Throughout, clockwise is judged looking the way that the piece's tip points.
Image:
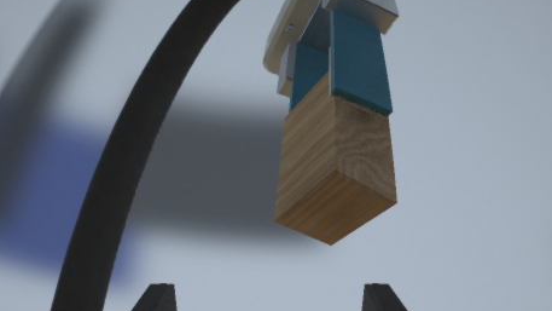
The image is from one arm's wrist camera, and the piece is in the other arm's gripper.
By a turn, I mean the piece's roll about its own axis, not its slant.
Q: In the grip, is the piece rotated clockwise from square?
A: No
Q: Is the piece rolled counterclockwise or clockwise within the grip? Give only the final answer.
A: Counterclockwise
